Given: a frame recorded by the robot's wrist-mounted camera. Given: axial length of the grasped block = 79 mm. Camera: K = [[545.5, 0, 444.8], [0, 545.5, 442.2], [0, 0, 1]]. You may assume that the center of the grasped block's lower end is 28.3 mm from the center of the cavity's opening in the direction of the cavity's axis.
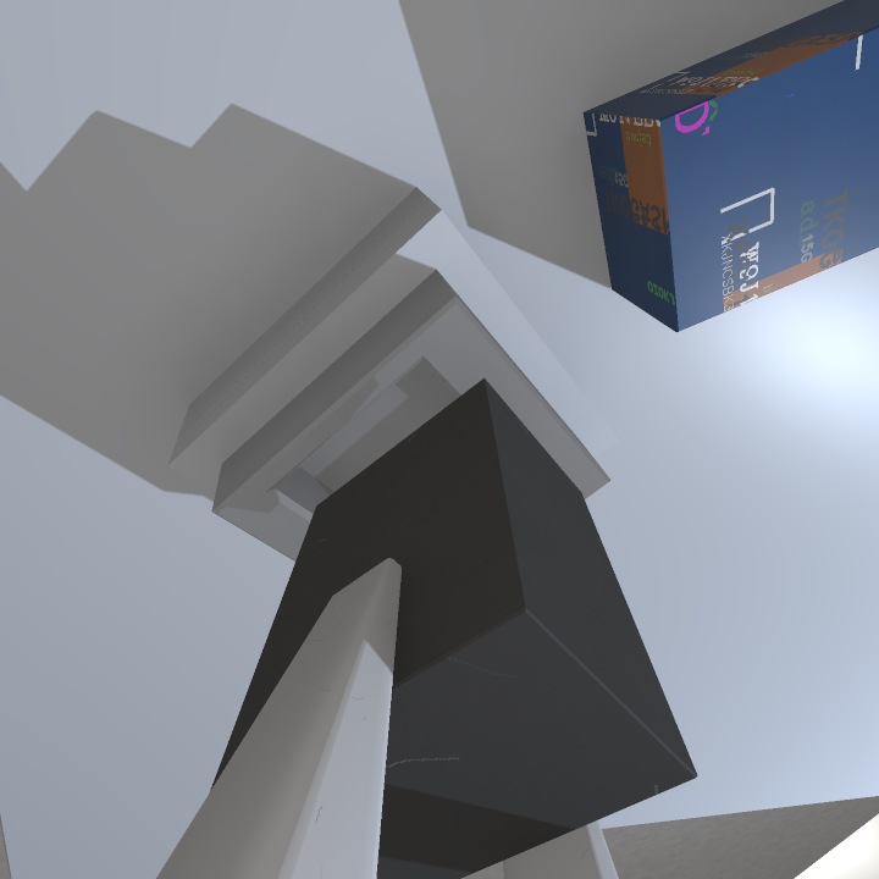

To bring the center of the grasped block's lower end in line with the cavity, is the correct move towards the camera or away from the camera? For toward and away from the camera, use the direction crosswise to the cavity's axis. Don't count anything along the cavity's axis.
away
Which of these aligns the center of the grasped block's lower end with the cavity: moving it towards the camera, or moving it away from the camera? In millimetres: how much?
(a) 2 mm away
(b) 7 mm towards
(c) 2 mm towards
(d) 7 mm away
d
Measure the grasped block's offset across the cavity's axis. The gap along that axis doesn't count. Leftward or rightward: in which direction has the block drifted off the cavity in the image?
Rightward
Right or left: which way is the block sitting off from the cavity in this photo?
right
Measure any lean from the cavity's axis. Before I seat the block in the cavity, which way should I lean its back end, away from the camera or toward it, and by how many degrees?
Away from the camera, by 8.5 degrees.
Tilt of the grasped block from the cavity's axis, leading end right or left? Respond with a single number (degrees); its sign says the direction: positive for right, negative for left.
10.8
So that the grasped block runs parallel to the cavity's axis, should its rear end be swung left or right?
right
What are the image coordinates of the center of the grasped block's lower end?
[448, 498]
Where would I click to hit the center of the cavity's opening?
[396, 472]
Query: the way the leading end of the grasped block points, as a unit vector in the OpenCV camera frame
[0.00, -0.46, 0.89]
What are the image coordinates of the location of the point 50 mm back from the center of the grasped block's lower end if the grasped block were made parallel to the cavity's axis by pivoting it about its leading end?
[501, 650]
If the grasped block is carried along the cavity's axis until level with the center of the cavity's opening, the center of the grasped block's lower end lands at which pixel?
[428, 444]
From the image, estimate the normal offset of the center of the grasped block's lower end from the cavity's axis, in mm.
15 mm
